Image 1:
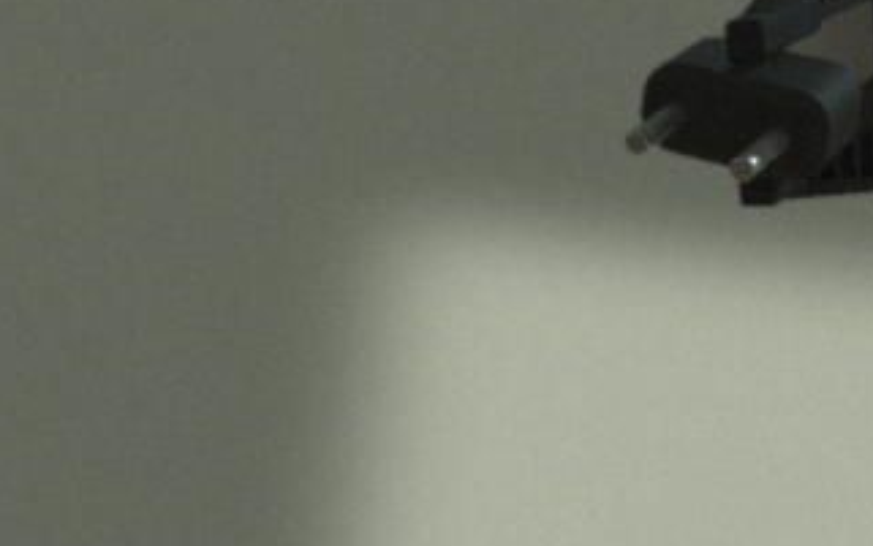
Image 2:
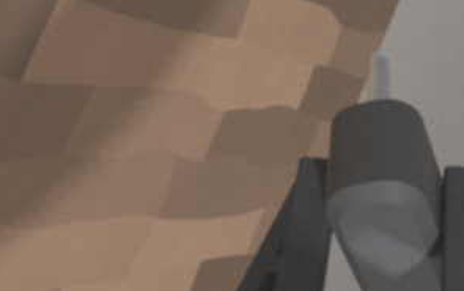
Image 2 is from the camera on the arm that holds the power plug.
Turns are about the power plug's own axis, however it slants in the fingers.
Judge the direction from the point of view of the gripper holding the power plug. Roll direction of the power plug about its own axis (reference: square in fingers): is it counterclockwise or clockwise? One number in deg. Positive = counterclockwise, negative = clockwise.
+15.7
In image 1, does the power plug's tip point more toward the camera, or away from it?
Toward
